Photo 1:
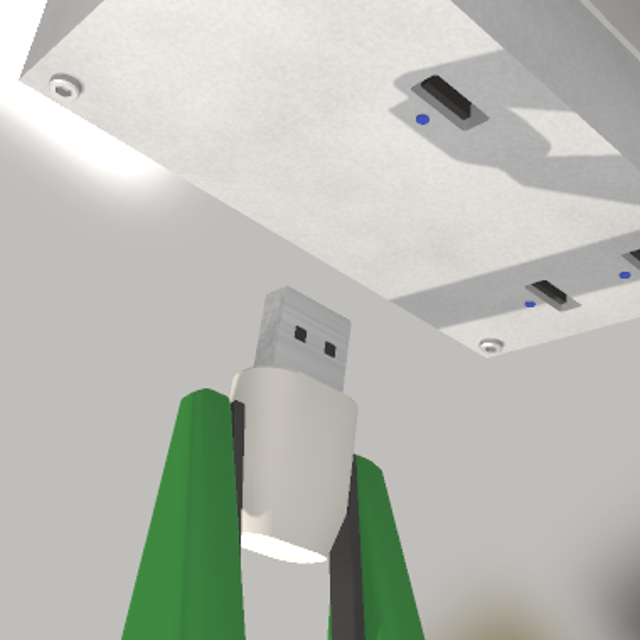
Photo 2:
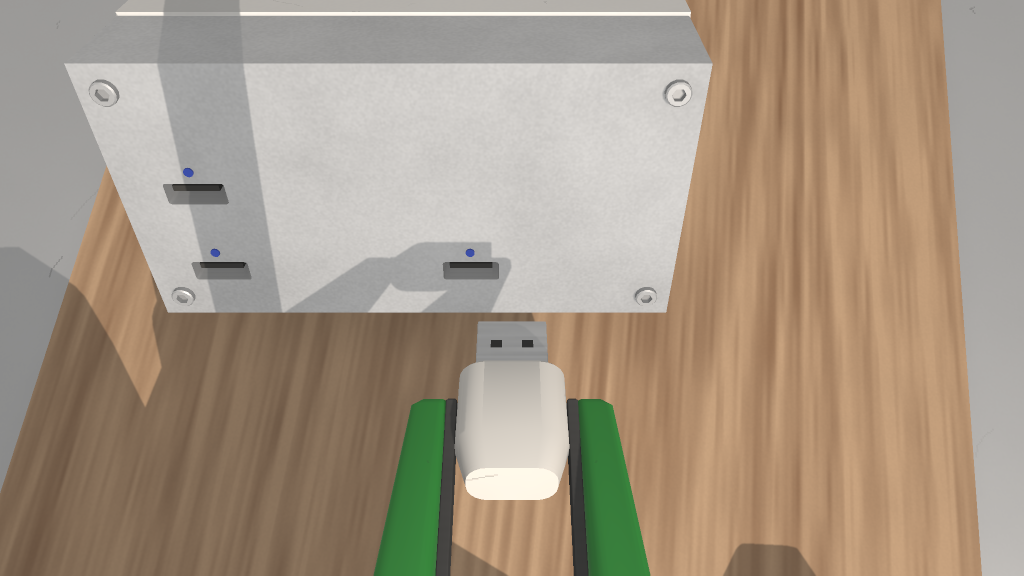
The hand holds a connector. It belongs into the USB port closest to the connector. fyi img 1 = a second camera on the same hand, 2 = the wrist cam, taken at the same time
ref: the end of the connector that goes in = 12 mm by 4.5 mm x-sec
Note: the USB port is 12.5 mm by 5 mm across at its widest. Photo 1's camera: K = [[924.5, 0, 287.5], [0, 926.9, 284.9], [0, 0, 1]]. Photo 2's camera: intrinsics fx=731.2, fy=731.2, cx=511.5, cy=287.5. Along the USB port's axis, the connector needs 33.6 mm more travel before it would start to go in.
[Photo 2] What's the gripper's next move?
Move the connector 8.5 mm left and 14.5 mm farther from the camera. Then guide it straight in.

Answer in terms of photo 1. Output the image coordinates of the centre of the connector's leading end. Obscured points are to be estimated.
(309, 307)

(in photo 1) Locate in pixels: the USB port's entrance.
(450, 103)

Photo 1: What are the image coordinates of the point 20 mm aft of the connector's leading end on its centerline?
(288, 450)

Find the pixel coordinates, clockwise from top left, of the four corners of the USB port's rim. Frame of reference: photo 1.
(409, 88), (436, 73), (491, 118), (464, 132)

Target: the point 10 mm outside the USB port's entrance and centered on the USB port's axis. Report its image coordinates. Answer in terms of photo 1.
(446, 159)

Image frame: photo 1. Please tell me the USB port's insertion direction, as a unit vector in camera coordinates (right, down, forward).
[0.14, -0.87, 0.47]

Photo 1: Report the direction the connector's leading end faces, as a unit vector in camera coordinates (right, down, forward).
[0.14, -0.87, 0.47]

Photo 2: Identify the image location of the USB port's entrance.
(471, 270)

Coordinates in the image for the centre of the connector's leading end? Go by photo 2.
(512, 329)

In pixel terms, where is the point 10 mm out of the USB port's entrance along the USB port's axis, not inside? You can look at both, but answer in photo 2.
(469, 300)

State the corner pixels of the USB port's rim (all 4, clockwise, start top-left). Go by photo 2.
(442, 262), (498, 262), (499, 279), (443, 279)

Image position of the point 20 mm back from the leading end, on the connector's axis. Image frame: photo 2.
(512, 418)

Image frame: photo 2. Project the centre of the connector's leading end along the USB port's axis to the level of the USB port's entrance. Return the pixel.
(512, 219)

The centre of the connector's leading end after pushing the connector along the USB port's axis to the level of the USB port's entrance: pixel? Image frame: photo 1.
(338, 110)
